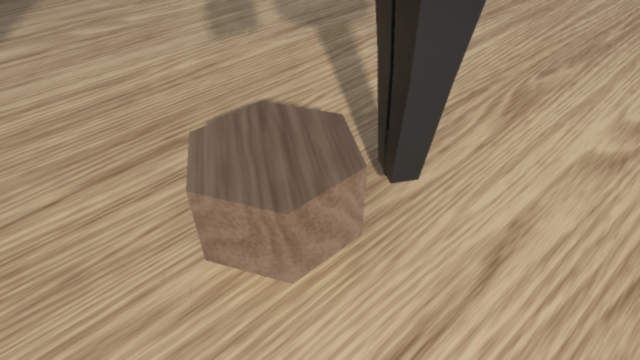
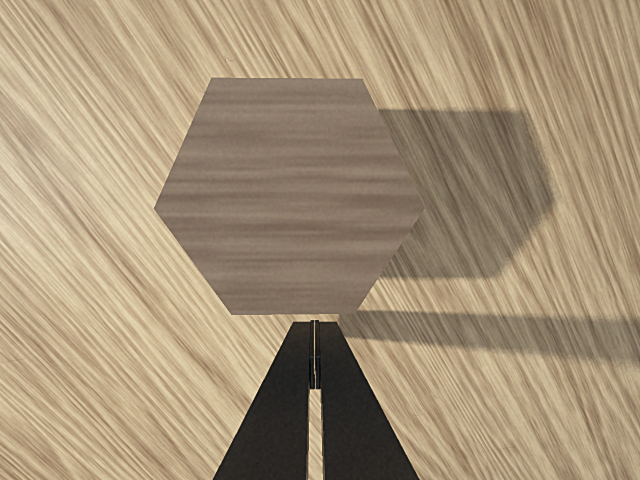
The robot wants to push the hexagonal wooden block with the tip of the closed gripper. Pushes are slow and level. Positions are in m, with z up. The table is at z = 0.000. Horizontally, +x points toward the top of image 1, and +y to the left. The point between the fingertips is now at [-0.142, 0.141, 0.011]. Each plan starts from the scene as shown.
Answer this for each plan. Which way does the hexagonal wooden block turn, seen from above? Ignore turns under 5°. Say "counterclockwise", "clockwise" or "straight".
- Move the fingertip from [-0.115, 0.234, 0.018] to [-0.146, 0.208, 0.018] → straight
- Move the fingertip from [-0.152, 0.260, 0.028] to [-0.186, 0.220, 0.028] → counterclockwise
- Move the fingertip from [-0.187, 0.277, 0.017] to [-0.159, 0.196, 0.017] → straight
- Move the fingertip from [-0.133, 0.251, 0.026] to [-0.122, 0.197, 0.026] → clockwise
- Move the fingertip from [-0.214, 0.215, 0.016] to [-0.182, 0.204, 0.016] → straight
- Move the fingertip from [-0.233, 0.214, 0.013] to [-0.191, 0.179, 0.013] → counterclockwise
